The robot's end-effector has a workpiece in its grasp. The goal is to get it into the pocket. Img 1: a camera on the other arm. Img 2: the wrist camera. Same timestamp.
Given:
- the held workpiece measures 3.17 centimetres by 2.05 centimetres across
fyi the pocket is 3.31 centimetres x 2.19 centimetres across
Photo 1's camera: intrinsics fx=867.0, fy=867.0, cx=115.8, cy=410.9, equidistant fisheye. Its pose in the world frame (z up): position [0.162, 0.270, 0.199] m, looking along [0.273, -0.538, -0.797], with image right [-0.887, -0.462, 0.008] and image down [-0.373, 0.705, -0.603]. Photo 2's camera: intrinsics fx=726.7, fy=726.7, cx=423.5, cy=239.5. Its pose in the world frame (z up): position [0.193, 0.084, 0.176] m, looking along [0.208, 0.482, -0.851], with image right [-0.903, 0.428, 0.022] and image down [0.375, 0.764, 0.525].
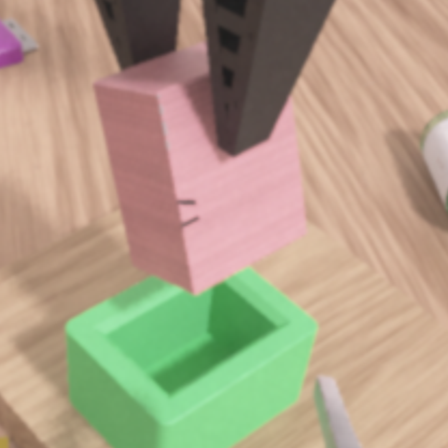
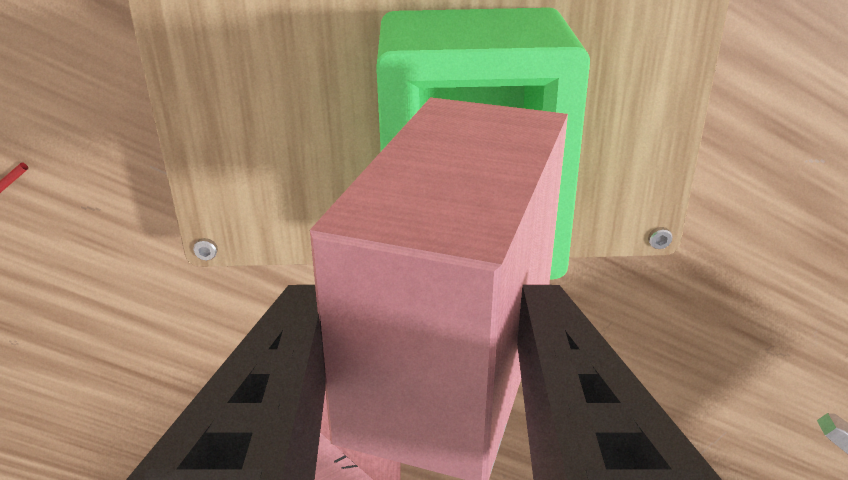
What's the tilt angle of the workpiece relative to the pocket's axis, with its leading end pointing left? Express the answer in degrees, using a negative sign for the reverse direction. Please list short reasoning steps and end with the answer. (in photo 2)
Leading end at (492, 199)
30 mm back along its center line: (434, 308)
If it were straight, that would be at (518, 316)
The difference has a component of 80.3 px left
At about 8.1 px/mm, that's 80.3 / 8.1 = 9.9 mm
Its back end leans asin(9.9 / 30) = 19° that way, so its leading end points right
Final answer: -19
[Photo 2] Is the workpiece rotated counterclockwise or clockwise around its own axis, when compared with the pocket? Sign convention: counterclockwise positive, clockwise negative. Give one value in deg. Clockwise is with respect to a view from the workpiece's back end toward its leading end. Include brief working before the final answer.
Across its leading end, its midline runs from (434, 190) to (554, 208)
Matched to the pocket, that would run from (434, 191) to (554, 208)
So it's rolled about 1° clockwise
Final answer: -1
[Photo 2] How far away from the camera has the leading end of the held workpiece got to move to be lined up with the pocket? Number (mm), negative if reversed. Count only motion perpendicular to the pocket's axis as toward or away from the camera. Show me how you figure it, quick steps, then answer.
Photo 2: leading end at (492, 199), pocket at (480, 176)
Photo 1: leading end at (220, 251), pocket at (193, 324)
Let g be the gap along the axis, d the offset away from photo 2's camera, and s the offset to the right in photo 2
s ≈ 1.3 mm
In photo 2 it looks 3.9 mm out along the axis: 0.46 g + 0.89 d - 0.01 s = 3.9
In photo 1 it looks 15.9 mm out along the axis: 0.68 g - 0.62 d - 0.39 s = 15.9
Solving: g = 19.1 mm, d = -5.5 mm
Final answer: 5.5
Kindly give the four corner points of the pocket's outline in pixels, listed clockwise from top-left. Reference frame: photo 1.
(105, 328), (215, 267), (279, 320), (168, 389)
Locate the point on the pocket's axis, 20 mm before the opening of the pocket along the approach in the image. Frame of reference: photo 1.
(200, 258)
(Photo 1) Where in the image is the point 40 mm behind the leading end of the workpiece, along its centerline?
(190, 70)
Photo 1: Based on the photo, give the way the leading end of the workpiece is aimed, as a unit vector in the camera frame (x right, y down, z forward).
[0.20, 0.78, 0.59]
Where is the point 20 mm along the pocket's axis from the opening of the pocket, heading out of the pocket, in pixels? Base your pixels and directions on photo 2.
(491, 232)
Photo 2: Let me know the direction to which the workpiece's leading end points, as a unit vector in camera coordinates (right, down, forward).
[0.32, -0.50, 0.81]
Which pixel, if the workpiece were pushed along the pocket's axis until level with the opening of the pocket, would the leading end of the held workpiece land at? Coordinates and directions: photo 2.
(482, 148)
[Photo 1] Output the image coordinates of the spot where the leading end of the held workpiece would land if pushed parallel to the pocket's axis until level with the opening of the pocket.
(212, 313)
